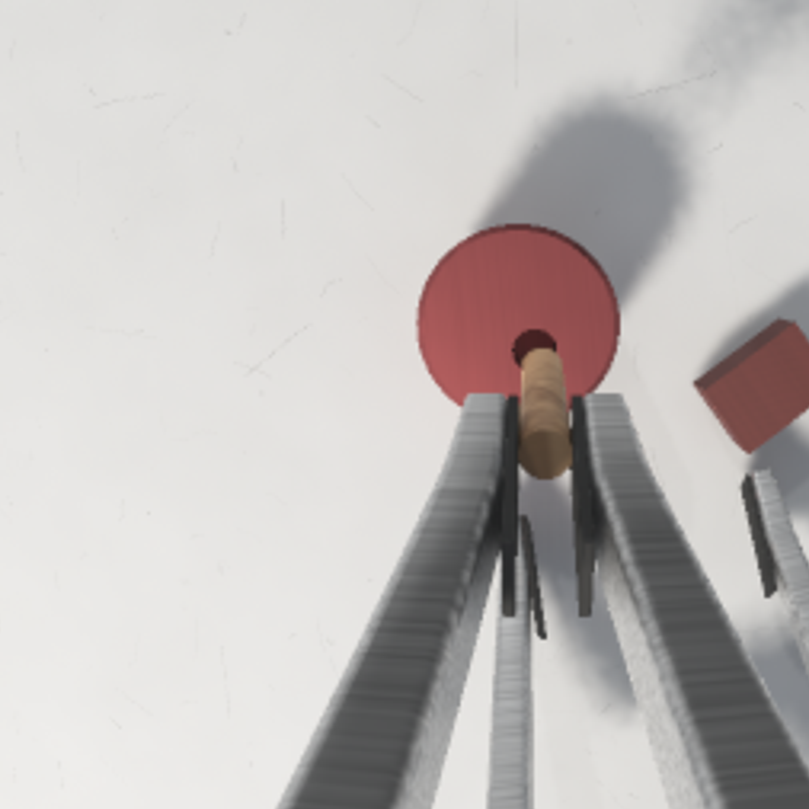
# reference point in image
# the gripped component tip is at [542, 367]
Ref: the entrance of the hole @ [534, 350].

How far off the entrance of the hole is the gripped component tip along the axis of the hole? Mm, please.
Can't tell exactly from nearly end-on: about 15 to 39 mm. A look from the side would settle it.
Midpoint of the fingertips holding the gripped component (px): [544, 429]
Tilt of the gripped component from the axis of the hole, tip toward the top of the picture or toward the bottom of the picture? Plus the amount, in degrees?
8.4 degrees up
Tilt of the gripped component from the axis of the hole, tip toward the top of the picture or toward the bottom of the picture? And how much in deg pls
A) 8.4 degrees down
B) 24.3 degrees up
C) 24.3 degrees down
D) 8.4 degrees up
D
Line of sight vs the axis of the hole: 5.9 degrees
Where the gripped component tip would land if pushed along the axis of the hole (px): [539, 350]
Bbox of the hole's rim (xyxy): [512, 328, 557, 372]
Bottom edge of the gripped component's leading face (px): [542, 386]
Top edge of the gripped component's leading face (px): [542, 348]
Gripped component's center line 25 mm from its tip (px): [543, 403]
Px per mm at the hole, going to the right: 4.0
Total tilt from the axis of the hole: 8.4 degrees
